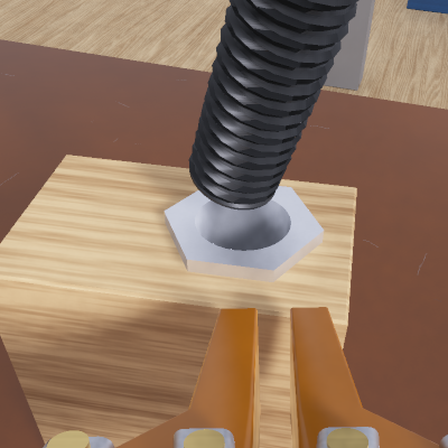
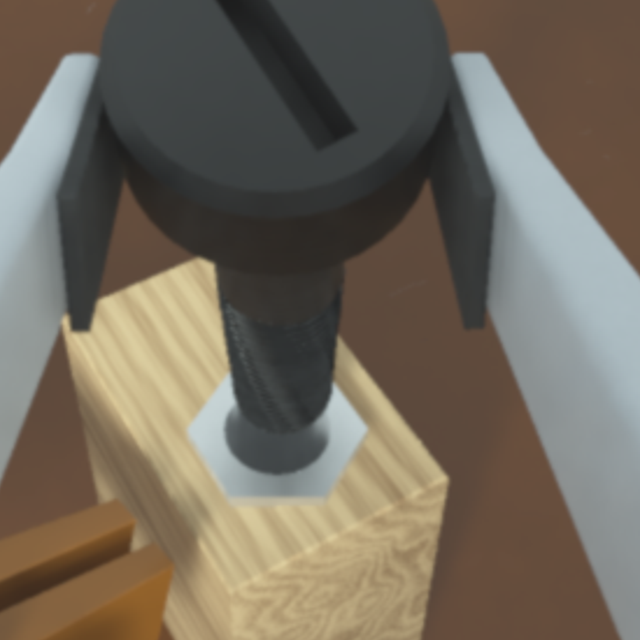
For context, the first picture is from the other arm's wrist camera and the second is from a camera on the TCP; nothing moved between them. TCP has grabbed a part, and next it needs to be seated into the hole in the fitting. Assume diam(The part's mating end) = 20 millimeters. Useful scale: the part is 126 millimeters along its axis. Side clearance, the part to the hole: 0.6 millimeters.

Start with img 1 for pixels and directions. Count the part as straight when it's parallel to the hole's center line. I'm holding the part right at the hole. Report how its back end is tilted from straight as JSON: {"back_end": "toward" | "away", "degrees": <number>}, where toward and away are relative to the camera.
{"back_end": "toward", "degrees": 13}
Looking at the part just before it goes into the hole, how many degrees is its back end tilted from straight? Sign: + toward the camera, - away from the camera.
+13°
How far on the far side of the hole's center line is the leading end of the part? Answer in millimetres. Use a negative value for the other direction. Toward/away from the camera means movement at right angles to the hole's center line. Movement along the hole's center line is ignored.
+3.3
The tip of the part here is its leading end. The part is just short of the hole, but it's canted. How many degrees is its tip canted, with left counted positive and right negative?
+14°
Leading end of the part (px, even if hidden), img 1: (233, 177)
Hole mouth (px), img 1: (243, 220)
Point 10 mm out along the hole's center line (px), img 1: (243, 180)
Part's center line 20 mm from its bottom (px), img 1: (259, 100)
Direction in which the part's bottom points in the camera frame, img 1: [-0.28, 0.49, 0.82]
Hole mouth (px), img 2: (277, 429)
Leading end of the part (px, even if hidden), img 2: (282, 387)
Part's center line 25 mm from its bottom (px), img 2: (281, 346)
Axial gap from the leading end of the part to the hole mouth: 8.8 mm
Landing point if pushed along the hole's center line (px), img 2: (282, 412)
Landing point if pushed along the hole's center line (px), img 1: (232, 211)
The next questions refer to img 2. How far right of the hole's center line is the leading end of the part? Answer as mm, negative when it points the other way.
+1.1
